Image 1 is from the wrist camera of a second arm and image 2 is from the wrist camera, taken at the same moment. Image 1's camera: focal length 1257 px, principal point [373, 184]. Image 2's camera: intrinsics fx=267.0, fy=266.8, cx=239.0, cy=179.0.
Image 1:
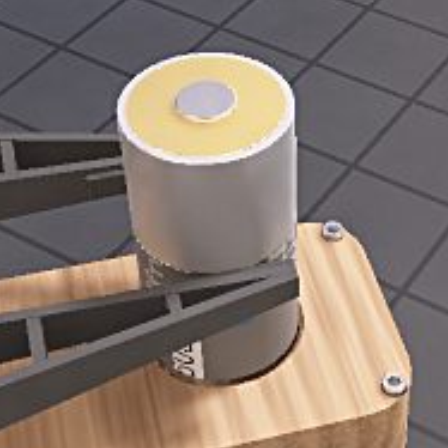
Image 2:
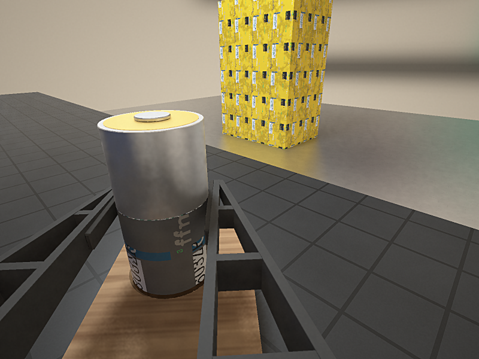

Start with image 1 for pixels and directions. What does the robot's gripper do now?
It's lined up and straight, so guide it straight in.
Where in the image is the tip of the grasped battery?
[222, 321]
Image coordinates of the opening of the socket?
[222, 322]
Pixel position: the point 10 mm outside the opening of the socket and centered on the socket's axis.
[220, 291]
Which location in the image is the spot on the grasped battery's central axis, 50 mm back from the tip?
[209, 148]
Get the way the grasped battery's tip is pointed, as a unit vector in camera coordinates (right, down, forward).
[-0.03, 0.74, 0.67]
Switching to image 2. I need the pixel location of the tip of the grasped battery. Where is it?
[173, 263]
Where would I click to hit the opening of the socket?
[174, 264]
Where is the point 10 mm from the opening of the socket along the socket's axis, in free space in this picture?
[171, 245]
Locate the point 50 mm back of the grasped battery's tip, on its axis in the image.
[157, 150]
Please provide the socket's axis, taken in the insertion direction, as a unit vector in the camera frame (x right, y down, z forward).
[0.01, 0.91, 0.42]
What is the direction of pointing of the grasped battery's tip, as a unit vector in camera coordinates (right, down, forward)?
[0.01, 0.91, 0.42]
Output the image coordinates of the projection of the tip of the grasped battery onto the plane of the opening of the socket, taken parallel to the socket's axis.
[173, 264]
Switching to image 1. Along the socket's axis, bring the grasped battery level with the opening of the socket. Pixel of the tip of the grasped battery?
[222, 322]
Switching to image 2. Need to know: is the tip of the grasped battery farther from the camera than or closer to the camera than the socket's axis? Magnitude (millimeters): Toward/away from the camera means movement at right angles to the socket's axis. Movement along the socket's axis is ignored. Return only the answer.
0 mm
